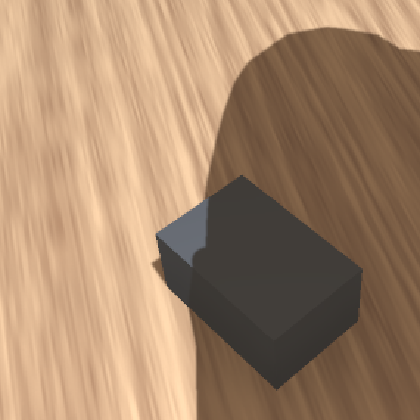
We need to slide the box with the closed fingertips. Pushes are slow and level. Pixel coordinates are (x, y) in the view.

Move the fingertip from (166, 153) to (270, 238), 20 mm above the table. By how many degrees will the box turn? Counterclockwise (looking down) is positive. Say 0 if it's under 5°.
-22
